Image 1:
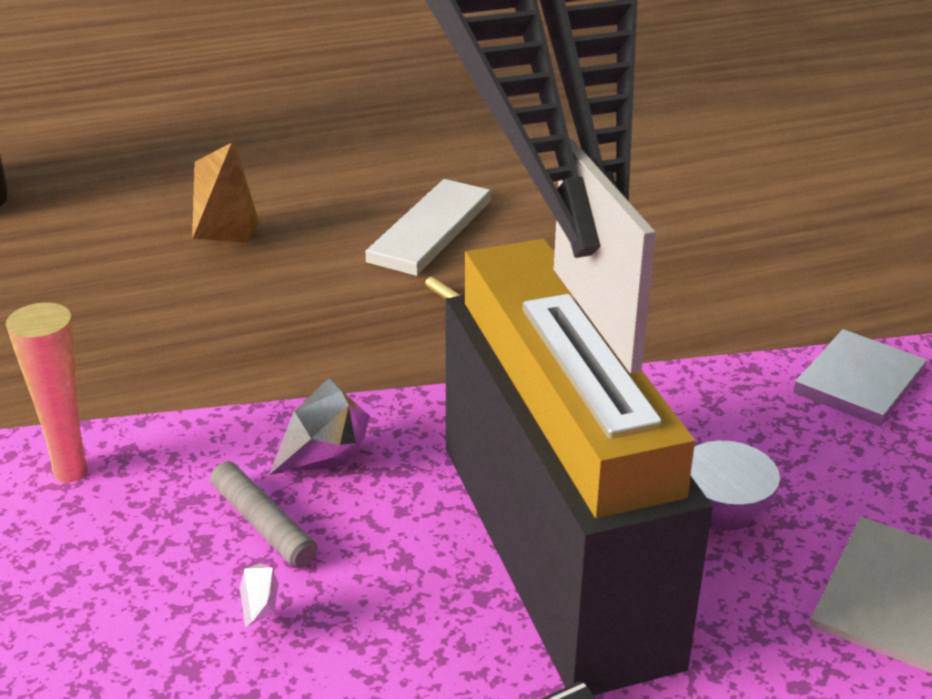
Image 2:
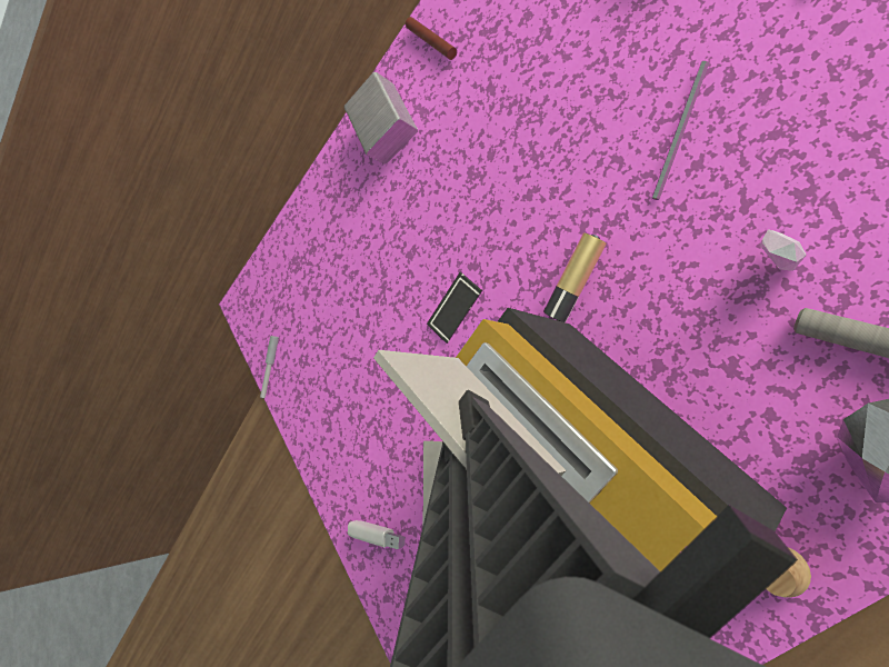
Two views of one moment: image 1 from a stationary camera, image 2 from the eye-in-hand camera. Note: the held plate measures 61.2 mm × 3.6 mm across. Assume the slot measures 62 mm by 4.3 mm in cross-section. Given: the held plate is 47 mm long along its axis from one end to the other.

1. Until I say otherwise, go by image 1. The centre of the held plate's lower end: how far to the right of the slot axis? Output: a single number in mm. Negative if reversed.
1.3
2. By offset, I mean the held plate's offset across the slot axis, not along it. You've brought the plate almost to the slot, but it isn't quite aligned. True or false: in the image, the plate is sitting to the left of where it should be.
False
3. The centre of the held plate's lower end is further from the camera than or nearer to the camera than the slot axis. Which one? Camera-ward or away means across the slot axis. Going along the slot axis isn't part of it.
Nearer
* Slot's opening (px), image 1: [588, 357]
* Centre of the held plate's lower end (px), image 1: [595, 318]
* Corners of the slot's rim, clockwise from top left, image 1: [546, 308], [558, 306], [634, 412], [621, 415]
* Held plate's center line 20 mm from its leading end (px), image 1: [599, 263]
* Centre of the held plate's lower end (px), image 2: [505, 413]
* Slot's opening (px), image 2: [531, 417]
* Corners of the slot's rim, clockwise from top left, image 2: [484, 363], [592, 471], [584, 479], [478, 370]
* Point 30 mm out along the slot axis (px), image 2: [492, 419]
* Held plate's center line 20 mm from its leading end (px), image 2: [476, 414]
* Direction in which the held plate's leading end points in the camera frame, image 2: [0.59, 0.09, 0.81]
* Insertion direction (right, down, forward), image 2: [0.59, 0.09, 0.81]
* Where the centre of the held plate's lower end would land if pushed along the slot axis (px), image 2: [526, 412]
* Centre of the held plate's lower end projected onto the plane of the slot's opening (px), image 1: [591, 362]
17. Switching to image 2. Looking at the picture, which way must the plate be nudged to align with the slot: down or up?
Down
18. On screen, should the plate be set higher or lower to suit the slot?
lower
